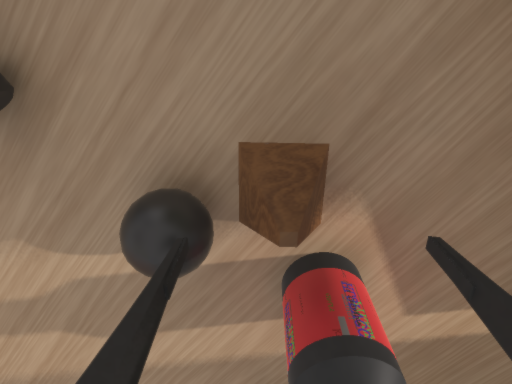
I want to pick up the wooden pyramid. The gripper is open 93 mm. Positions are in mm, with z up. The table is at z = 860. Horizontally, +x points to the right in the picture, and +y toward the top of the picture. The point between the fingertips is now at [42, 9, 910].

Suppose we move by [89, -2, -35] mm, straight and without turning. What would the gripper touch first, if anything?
The wooden pyramid

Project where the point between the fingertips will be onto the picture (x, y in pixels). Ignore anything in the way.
[479, 208]

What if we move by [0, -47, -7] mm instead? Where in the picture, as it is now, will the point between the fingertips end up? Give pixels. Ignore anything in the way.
[297, 319]

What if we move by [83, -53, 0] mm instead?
[480, 343]

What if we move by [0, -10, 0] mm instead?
[304, 263]

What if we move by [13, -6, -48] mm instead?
[319, 203]
